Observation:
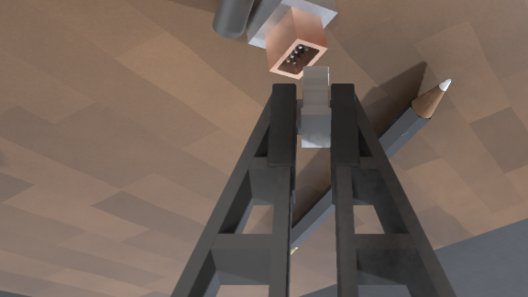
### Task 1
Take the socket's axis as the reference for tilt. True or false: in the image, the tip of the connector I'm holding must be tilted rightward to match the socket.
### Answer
False

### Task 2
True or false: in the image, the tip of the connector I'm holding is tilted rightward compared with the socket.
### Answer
True

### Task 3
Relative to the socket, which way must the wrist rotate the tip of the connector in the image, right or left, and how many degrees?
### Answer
Left, 8 degrees

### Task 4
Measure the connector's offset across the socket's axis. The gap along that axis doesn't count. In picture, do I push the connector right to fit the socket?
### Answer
No

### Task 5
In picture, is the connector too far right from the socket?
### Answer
Yes

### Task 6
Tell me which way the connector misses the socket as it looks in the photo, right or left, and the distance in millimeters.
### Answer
Right, 3 millimeters

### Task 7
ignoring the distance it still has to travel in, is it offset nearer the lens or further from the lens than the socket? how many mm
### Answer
further from the lens, 3 mm

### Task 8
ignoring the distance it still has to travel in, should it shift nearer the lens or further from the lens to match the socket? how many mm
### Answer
nearer the lens, 3 mm

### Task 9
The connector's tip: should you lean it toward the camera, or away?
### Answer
toward

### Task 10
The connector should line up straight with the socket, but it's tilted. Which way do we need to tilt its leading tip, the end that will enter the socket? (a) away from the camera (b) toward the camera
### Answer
b

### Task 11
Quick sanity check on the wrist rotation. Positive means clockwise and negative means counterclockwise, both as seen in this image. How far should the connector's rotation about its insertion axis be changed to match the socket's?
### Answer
33°

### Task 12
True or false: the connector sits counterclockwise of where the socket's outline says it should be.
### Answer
True.

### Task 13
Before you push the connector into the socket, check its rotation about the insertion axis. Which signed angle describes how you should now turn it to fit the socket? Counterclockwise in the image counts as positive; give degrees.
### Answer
-33°
